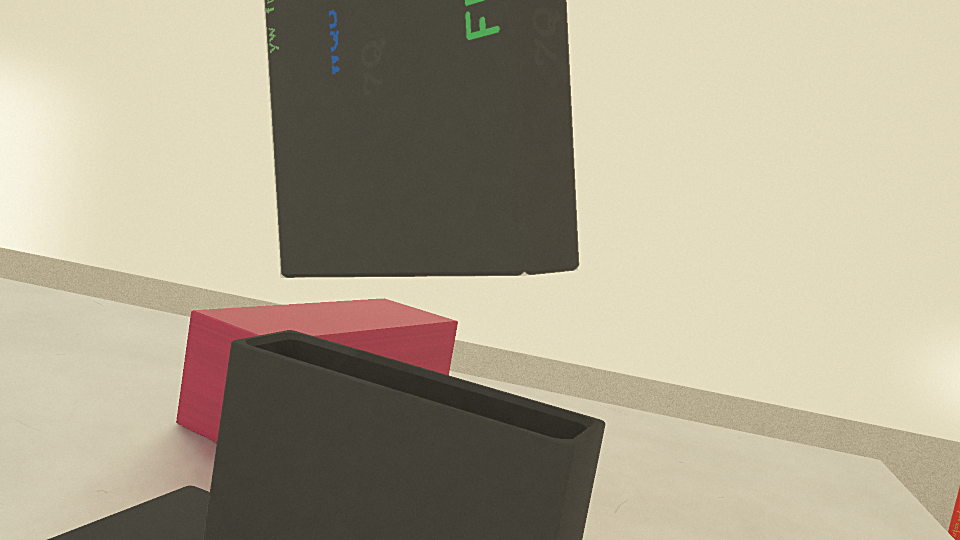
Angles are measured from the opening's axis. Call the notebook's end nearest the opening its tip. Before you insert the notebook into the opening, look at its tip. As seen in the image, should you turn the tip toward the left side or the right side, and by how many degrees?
The left side, 12.7 degrees
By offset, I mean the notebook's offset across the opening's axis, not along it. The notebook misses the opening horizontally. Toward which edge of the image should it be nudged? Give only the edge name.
right
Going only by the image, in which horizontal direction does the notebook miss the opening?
Leftward
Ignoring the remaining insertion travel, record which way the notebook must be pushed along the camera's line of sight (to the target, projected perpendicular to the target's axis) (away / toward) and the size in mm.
Away, 7.0 mm
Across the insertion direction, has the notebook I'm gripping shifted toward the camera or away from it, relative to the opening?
It has shifted toward the camera.
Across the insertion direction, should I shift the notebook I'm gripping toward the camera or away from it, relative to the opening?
I should shift it away from the camera.
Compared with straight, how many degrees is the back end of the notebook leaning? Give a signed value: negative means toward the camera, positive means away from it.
+6.2°
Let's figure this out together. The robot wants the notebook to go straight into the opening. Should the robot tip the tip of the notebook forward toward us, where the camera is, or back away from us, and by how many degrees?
Back away from us, 6.2 degrees.
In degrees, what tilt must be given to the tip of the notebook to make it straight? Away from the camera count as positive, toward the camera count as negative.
+6.2°
